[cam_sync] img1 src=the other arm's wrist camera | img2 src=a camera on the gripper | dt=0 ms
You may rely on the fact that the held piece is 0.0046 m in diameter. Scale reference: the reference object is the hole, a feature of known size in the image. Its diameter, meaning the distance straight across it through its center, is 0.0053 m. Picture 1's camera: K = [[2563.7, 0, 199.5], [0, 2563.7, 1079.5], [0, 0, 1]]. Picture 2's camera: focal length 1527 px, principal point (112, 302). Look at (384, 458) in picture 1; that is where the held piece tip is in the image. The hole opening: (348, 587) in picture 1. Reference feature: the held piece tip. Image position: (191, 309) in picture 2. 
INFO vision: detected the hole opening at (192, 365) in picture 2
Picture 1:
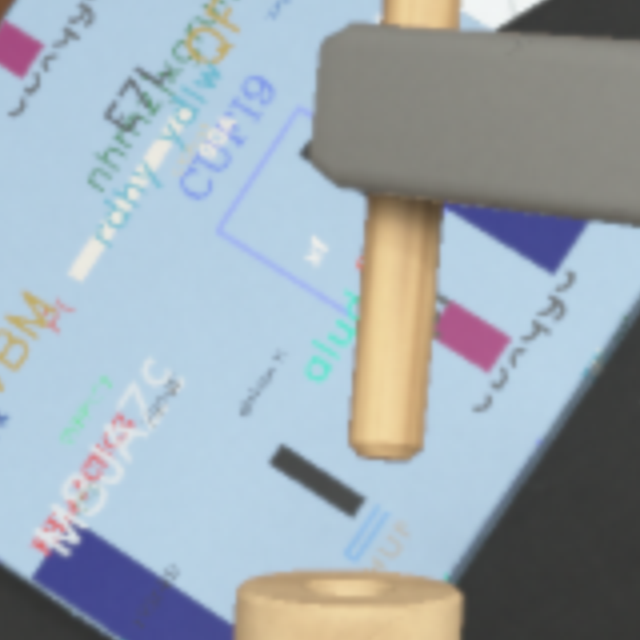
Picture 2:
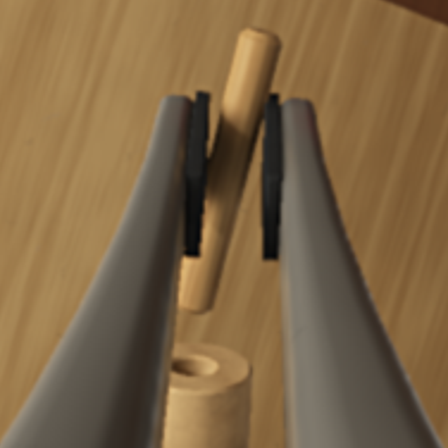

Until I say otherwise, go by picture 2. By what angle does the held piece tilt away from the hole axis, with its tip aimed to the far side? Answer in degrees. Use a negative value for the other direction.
-2

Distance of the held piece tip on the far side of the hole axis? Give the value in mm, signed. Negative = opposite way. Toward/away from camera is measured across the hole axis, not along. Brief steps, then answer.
Picture 2: tip at (191, 309), hole at (192, 365)
Picture 1: tip at (384, 458), hole at (348, 587)
Let g be the gap along the axis, d the offset away from picture 2's camera, and s the offset to the right in picture 2
s ≈ -0.3 mm
In picture 2 it looks 6.4 mm out along the axis: 0.91 g + 0.41 d = 6.4
In picture 1 it looks 1.9 mm across the axis (right is positive): -0.92 d + 0.39 s = 1.9
Solving: g = 8.0 mm, d = -2.2 mm
Answer: -2.2

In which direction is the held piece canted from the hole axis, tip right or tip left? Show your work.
Tip at (191, 309)
30 mm back along its center line: (258, 52)
If it were straight, that would be at (200, 46)
The difference has a component of 58.0 px right
At about 9.46 px/mm, that's 58.0 / 9.46 = 6.1 mm
Its back end leans asin(6.1 / 30) = 12° that way, so its tip points left
Answer: left
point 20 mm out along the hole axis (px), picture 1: (361, 248)
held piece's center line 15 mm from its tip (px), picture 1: (405, 201)
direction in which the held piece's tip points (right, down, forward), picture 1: [-0.07, 0.98, 0.16]
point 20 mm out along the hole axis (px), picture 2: (197, 202)
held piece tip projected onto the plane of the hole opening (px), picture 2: (189, 373)
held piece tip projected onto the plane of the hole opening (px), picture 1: (379, 591)

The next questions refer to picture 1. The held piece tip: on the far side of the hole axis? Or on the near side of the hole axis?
near side

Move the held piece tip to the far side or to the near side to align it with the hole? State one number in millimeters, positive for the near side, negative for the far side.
-1.1

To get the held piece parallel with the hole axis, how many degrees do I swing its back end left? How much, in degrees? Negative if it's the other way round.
3

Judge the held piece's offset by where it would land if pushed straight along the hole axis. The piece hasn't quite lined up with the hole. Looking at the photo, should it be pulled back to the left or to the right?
It should be pulled back to the left.

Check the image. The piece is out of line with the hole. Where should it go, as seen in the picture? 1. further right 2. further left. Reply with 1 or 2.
2
